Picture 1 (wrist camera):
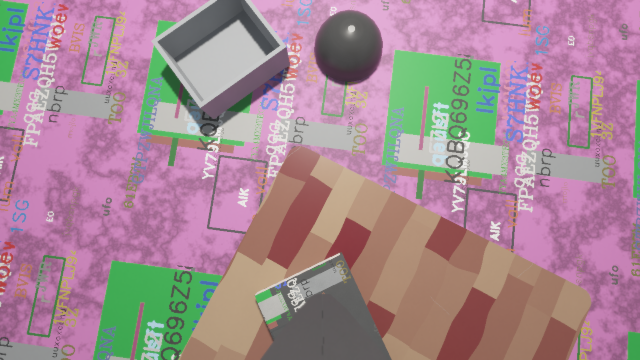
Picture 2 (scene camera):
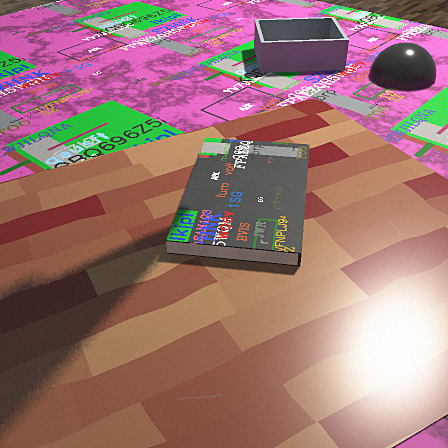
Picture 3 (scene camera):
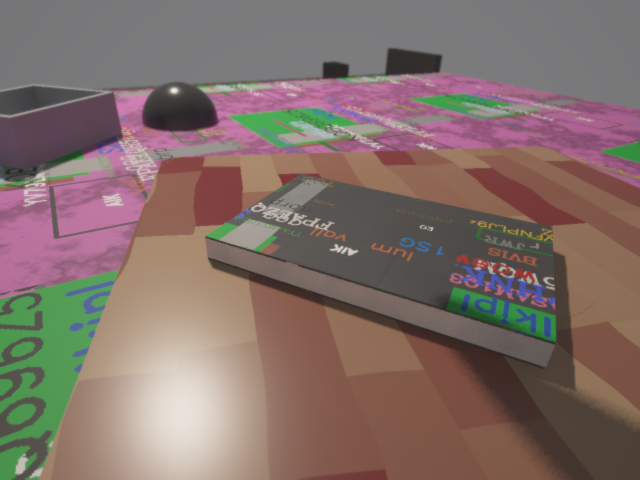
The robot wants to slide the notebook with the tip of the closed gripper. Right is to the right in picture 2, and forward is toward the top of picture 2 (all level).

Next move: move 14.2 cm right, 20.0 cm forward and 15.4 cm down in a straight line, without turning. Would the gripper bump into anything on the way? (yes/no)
no
